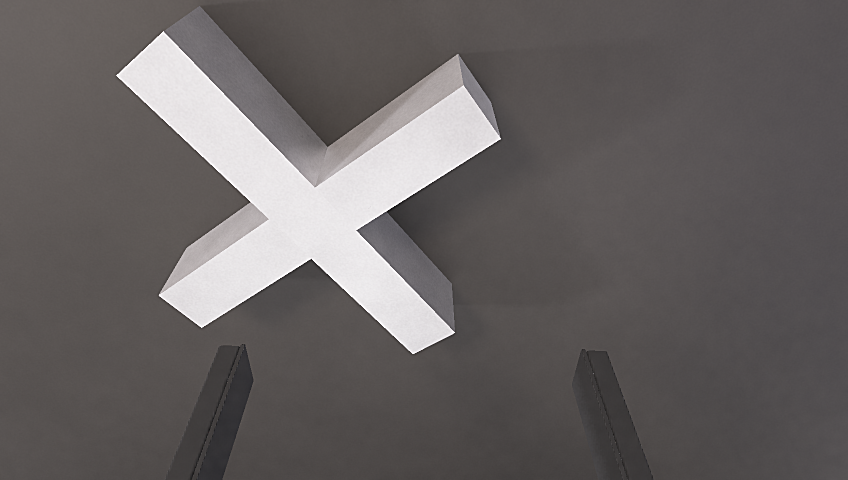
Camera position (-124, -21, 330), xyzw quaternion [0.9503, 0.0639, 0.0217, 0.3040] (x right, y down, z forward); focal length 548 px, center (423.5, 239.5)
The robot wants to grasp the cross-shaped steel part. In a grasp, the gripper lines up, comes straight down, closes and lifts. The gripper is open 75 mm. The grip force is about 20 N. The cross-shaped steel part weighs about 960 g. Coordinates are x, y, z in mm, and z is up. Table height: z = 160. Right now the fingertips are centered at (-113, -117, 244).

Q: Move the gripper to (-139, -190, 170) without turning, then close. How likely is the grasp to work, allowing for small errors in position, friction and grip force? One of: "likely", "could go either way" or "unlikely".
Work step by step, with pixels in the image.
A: Open fingertips: (240, 340) and (422, 342)
Their height above the table: 10 mm
Way in: clear.
Between the pads: nothing. They close 6 mm to the side of it.
Answer: unlikely
